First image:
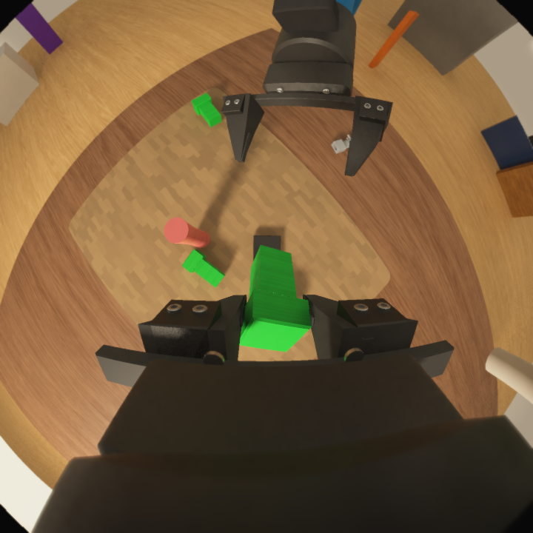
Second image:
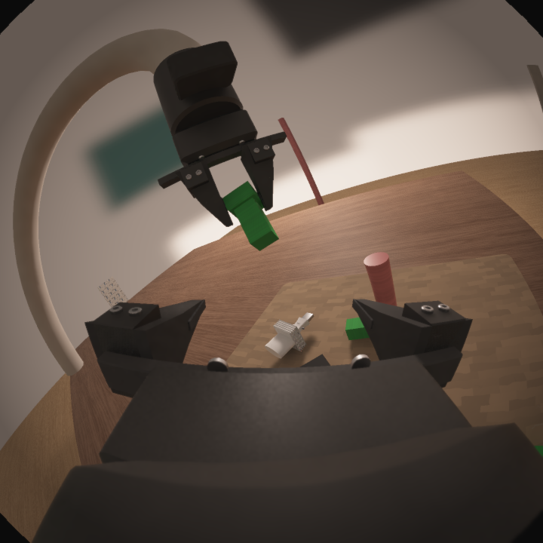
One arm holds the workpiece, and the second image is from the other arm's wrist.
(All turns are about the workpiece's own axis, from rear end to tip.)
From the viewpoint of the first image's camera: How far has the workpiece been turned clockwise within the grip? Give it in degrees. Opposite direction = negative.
19
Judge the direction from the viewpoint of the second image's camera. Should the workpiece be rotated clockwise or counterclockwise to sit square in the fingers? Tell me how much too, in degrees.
19 degrees clockwise
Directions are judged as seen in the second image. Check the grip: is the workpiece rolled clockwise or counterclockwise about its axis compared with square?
Counterclockwise
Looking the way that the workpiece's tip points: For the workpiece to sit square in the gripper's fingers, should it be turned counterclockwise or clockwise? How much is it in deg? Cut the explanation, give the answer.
19 degrees counterclockwise
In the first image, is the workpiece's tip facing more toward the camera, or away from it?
Away
